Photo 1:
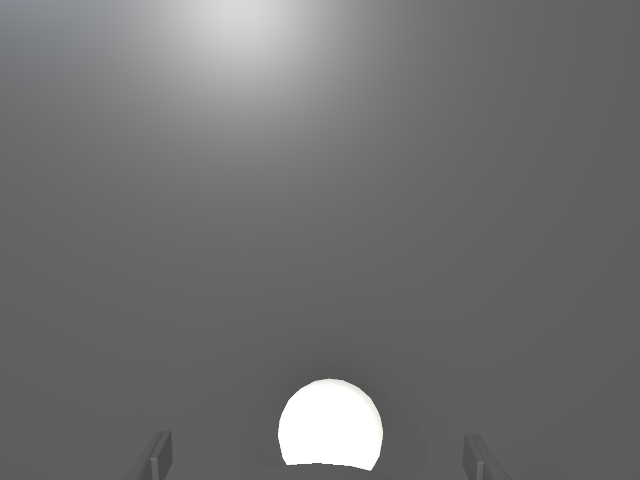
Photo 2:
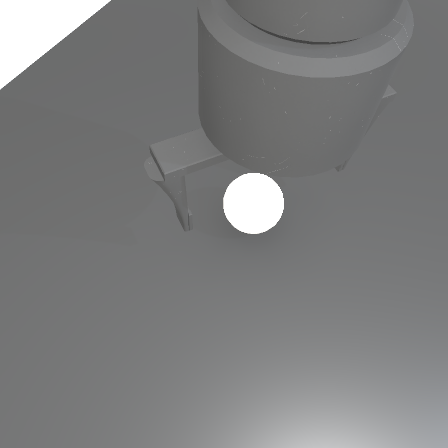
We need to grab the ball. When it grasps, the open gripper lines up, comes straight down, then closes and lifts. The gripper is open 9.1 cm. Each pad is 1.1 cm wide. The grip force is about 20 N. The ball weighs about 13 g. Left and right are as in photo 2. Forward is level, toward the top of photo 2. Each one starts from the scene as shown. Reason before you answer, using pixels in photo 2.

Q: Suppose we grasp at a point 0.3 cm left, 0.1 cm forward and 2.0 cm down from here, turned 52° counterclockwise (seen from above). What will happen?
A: Open fingertips: [239, 278] and [266, 152]
Their height above the table: 0.9 cm
Way in: clear.
The fingers overlap it by 2.6 cm from their tips.
Width at the pads: 3.4 cm
Once gripped, the pads press on it head-on.
Weight: about 13 g
Center of mass: [253, 203], 0.1 cm horizontally from the middle of where it's gripped
The pads can hold that.
Answer: It's held firmly, and lifts cleanly.

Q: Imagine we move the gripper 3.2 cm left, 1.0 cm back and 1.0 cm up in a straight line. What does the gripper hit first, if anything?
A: Path of the gripper's tip: [264, 192] to [206, 195]
Height above the table: 2.9 cm to 3.9 cm
Nothing is in the way.
Answer: Nothing

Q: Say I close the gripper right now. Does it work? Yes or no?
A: Open fingertips: [188, 221] and [332, 165]
Their height above the table: 2.9 cm
Way in: clear.
The fingers overlap it by 0.6 cm from their tips.
They meet a corner or a slope.
That's too steep for friction to hold.
Answer: No

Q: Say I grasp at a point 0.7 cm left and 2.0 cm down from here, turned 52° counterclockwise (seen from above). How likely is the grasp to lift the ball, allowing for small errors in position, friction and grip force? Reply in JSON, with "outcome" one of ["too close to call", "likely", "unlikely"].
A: Open fingertips: [233, 280] and [261, 153]
Their height above the table: 1.0 cm
Way in: clear.
The fingers overlap it by 2.5 cm from their tips.
Width at the pads: 3.4 cm
Once gripped, the pads press on it head-on.
Weight: about 13 g
Center of mass: [253, 203], 0.2 cm horizontally from the middle of where it's gripped
The pads can hold that.
Answer: {"outcome": "likely"}
